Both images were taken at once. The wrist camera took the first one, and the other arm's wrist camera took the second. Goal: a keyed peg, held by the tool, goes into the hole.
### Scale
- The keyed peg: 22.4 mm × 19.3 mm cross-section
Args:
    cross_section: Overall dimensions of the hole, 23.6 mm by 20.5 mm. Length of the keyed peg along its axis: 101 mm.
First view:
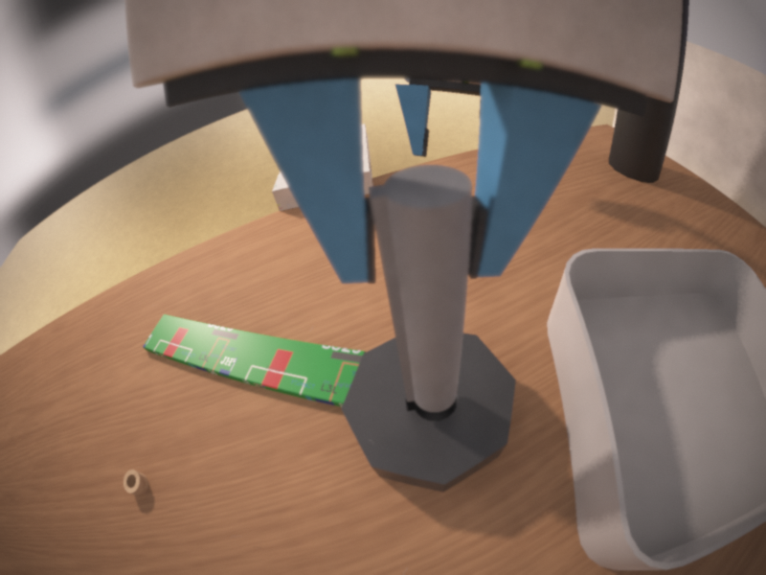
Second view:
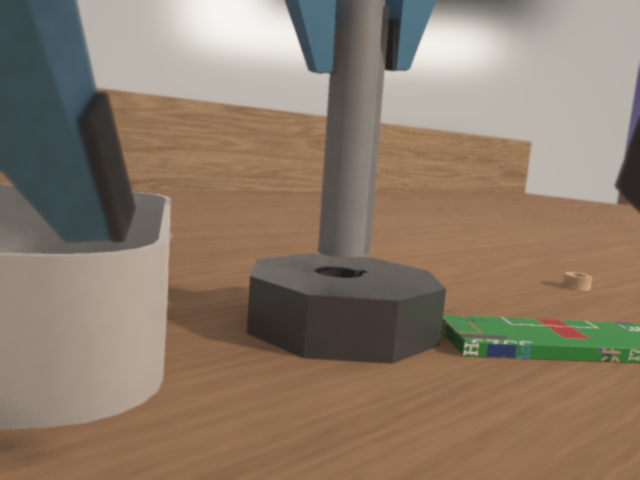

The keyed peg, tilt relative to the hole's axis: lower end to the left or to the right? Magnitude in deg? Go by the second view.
1° right
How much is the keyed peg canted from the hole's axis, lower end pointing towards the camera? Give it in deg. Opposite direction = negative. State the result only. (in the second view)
0
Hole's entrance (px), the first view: [435, 400]
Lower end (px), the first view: [434, 392]
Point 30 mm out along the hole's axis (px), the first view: [434, 369]
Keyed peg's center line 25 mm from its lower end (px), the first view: [434, 364]
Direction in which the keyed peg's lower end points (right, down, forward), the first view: [0.13, 0.68, 0.72]
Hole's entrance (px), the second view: [338, 271]
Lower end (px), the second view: [340, 252]
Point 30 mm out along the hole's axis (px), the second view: [344, 201]
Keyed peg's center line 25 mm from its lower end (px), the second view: [344, 193]
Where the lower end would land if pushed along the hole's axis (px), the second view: [338, 272]
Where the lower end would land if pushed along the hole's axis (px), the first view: [435, 399]
